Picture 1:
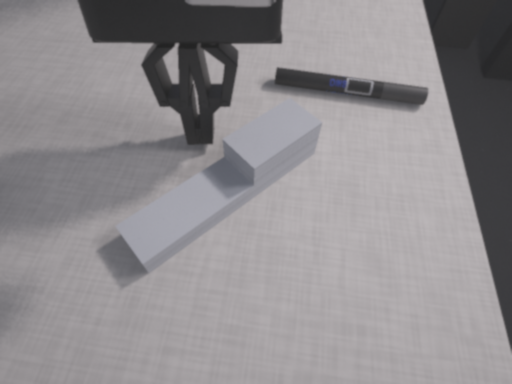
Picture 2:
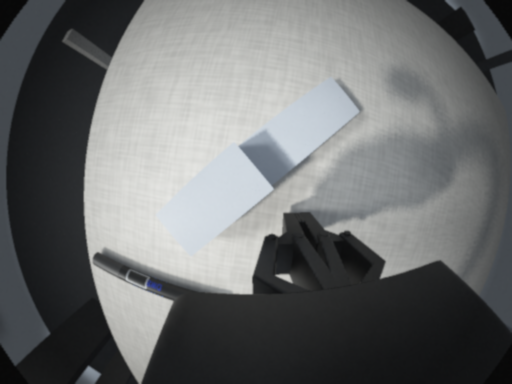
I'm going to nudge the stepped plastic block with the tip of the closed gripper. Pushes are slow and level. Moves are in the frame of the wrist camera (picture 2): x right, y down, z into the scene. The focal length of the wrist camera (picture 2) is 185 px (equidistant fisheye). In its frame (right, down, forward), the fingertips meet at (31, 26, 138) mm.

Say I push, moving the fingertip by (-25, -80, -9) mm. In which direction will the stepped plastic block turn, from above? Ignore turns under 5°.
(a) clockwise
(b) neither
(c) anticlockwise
c

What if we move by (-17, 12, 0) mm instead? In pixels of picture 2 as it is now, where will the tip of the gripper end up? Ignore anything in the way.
(273, 240)

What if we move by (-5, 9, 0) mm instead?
(289, 237)
